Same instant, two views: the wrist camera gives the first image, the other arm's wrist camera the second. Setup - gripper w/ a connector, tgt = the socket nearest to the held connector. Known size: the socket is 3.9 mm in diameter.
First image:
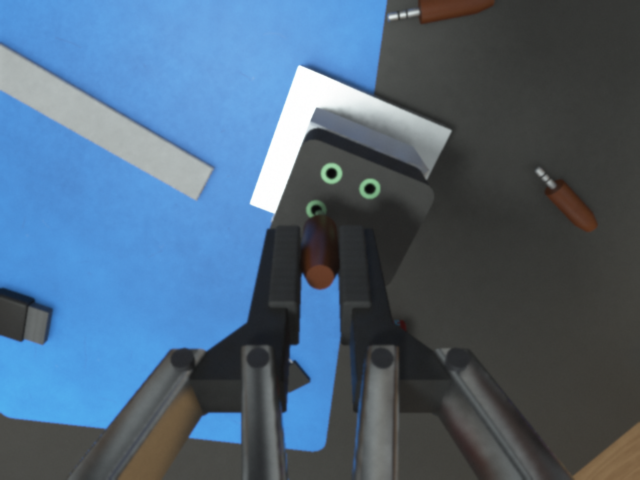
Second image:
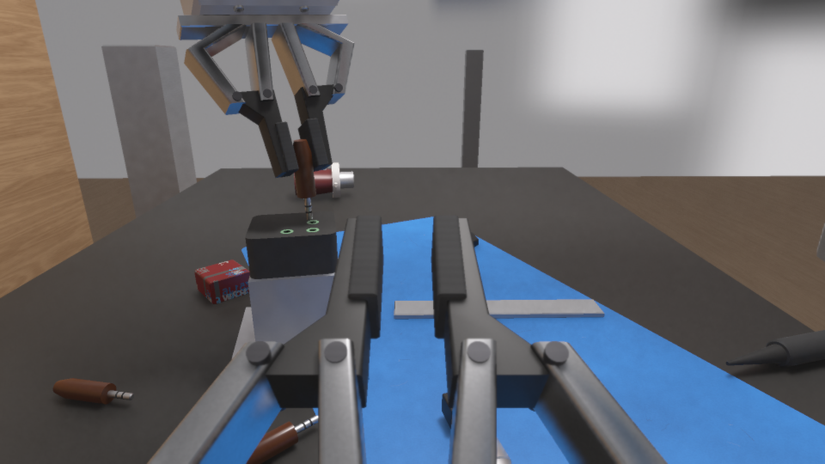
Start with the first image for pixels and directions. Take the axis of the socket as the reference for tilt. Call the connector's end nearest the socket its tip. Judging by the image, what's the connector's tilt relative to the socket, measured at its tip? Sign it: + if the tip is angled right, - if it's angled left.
-3°
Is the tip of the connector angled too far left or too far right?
Too far left
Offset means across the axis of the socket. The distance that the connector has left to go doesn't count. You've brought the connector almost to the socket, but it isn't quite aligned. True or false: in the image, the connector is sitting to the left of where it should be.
False
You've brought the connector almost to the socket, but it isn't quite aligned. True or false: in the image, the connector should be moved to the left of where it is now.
True
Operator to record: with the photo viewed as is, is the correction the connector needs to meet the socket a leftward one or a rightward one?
Leftward
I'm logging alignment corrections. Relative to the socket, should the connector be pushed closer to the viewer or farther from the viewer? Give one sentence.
It should be pushed closer to the viewer.
